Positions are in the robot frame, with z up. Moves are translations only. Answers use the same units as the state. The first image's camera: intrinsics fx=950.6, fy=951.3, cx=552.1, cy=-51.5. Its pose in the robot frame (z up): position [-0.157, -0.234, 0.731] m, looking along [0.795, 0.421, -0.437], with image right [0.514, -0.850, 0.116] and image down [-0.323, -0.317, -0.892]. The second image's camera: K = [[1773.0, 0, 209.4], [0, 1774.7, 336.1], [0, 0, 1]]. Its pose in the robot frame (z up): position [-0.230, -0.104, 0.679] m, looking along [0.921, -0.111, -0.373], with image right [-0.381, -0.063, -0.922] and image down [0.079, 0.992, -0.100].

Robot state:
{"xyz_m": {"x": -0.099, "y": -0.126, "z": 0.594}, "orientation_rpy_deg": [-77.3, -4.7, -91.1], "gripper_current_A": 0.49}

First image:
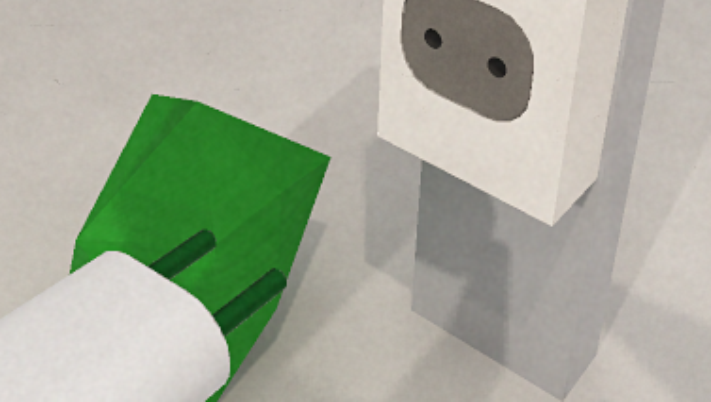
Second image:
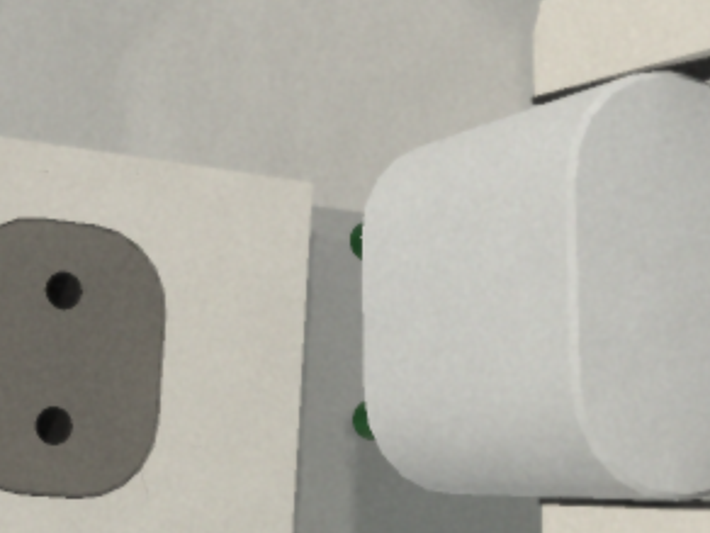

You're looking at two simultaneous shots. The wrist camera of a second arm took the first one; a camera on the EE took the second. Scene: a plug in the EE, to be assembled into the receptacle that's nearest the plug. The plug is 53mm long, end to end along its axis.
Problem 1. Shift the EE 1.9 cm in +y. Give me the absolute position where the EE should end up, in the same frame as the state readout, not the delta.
{"x": -0.099, "y": -0.107, "z": 0.594}
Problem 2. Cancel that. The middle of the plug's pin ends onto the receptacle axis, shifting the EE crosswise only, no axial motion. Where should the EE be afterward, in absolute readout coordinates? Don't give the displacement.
{"x": -0.099, "y": -0.127, "z": 0.607}
